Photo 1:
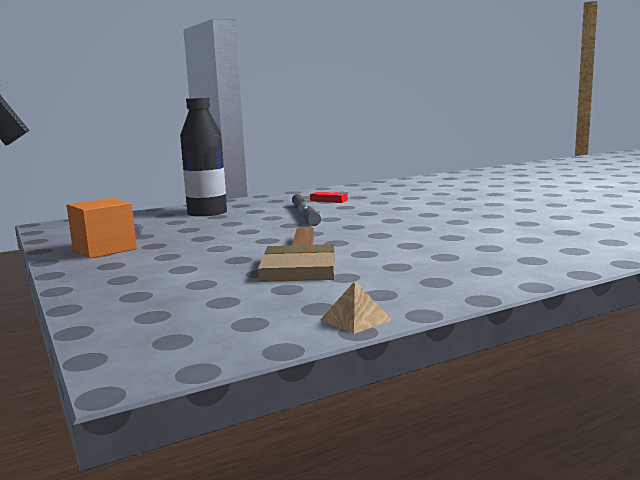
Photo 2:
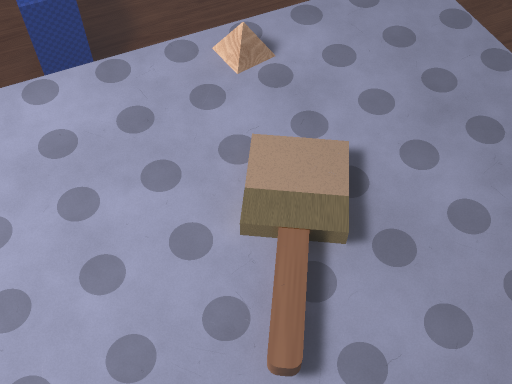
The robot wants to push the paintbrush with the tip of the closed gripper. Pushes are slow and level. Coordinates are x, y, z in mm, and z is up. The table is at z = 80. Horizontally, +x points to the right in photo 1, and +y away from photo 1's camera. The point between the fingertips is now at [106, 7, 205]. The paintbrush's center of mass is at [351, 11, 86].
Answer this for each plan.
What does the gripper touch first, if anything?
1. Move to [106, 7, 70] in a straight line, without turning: The table
